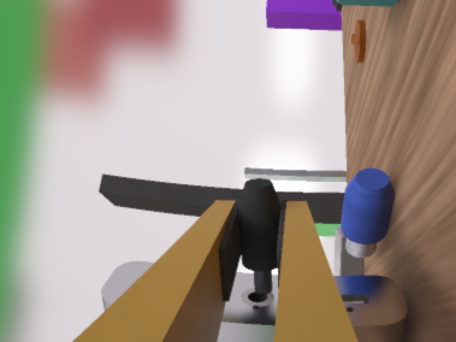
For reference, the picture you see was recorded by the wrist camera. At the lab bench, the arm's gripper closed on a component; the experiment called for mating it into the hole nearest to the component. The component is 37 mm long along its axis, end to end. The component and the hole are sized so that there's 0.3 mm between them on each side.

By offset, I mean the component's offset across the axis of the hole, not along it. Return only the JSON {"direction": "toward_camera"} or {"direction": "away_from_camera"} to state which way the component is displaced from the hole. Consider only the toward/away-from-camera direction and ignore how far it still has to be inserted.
{"direction": "away_from_camera"}

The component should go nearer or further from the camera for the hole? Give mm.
Nearer, 1.5 mm.

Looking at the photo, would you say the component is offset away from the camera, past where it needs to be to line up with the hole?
Yes

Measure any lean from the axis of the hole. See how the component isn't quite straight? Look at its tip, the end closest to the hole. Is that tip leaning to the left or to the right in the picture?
Right

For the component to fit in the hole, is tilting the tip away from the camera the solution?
Yes

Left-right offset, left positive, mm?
-1.8 mm

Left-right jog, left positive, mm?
1.8 mm
